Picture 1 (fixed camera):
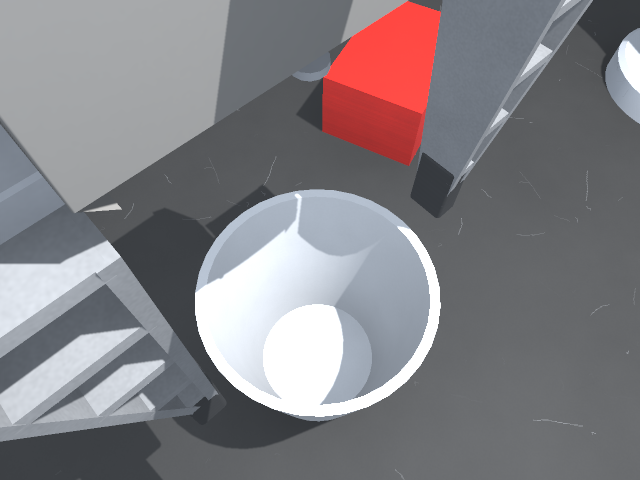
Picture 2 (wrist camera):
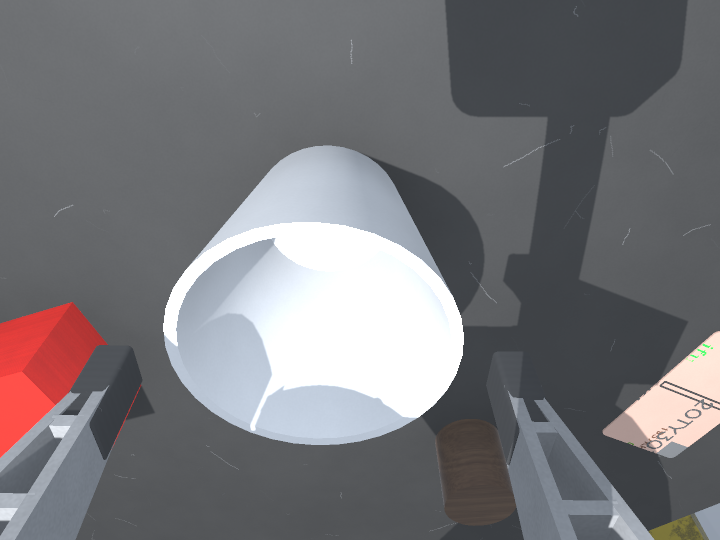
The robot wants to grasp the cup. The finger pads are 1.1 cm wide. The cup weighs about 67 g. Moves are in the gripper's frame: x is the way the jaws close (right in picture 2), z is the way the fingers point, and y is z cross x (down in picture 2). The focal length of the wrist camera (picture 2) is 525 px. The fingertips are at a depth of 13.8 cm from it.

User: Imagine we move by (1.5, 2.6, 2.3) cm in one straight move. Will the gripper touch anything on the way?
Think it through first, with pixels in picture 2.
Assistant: Path of the gripper's tip: (314, 366) to (366, 372)
Height above the table: 9.4 cm to 7.1 cm
After 2.1 cm, a finger hits the cup at (192, 379).
Answer: Yes

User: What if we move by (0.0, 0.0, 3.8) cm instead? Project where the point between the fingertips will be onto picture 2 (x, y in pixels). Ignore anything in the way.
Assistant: (322, 281)

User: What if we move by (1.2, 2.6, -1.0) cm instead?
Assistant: (357, 461)

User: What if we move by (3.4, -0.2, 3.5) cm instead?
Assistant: (431, 283)

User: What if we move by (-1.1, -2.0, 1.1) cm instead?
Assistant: (272, 279)
